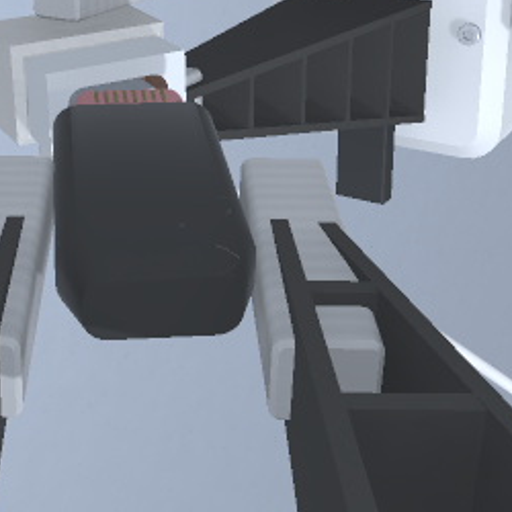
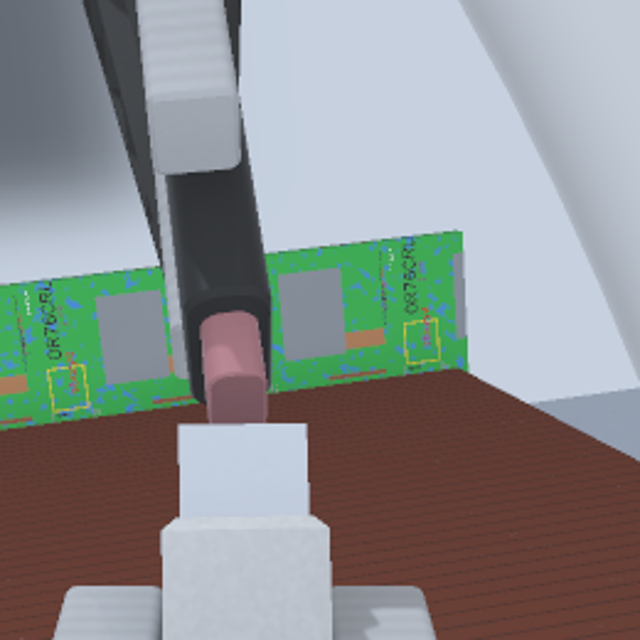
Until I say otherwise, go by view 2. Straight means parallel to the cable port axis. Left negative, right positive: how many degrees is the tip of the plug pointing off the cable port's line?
6°
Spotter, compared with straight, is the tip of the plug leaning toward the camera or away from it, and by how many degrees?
Toward the camera, 20°
